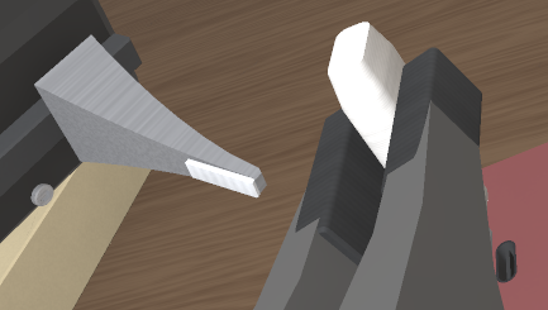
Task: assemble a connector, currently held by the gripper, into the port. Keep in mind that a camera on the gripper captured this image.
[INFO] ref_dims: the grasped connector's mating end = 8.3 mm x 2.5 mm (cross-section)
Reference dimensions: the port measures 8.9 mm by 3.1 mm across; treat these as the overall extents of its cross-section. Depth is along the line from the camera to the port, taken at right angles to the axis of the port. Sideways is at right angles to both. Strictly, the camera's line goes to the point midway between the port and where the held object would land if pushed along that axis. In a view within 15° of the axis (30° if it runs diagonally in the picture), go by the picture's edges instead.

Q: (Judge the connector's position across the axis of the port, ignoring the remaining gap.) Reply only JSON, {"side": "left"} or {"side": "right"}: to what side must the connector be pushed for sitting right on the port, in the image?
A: {"side": "right"}

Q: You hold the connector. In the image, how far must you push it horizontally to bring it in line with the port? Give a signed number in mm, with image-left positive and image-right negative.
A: -1.7 mm

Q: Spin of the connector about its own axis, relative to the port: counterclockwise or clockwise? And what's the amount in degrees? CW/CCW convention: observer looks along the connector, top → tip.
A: clockwise, 3.1°

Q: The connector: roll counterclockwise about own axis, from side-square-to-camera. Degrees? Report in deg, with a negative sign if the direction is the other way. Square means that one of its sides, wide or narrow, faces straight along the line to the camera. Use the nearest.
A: -25.9

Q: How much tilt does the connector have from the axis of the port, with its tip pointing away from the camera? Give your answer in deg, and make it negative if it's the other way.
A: 2.3

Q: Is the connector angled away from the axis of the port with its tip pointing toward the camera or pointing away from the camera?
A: away

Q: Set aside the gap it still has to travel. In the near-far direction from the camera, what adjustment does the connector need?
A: Move it nearer the camera.

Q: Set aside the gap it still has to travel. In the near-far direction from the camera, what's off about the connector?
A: It's too far from the camera.
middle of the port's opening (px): (506, 261)
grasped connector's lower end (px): (486, 248)
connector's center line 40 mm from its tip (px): (373, 83)

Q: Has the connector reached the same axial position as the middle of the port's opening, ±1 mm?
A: no
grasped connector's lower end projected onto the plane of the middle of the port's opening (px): (496, 264)
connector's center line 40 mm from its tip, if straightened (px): (371, 78)
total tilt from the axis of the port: 2.3°
